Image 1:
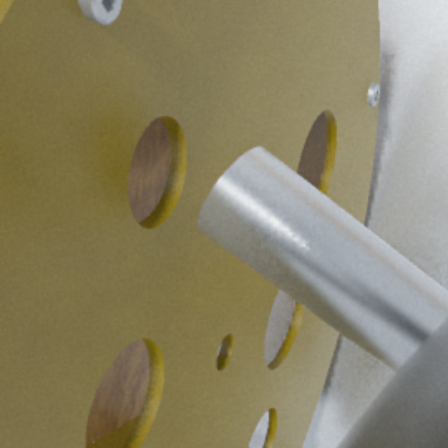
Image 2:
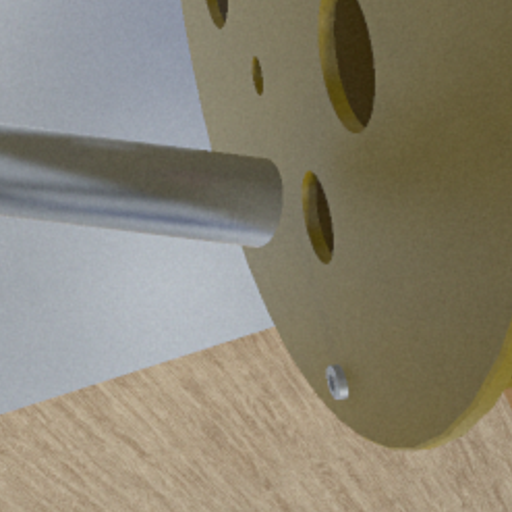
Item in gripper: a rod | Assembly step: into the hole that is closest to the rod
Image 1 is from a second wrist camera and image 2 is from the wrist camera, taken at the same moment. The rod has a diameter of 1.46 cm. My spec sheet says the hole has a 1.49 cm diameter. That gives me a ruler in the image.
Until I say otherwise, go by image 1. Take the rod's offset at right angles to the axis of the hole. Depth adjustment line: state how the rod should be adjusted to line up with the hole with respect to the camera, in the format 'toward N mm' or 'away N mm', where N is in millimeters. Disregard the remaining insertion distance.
toward 4.5 mm
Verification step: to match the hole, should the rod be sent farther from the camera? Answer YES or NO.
NO
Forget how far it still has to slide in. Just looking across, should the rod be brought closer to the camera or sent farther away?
closer
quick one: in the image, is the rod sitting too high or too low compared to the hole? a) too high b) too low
a
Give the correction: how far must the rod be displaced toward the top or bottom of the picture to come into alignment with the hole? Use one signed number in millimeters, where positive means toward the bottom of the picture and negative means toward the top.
+1.1 mm
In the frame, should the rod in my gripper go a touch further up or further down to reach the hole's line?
down
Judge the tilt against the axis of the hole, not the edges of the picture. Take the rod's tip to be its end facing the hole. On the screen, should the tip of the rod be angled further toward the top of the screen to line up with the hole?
No
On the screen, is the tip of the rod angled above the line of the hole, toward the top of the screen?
Yes
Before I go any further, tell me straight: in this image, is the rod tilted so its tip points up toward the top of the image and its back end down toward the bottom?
Yes
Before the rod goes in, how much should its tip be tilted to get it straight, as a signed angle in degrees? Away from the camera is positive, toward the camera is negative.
+4°
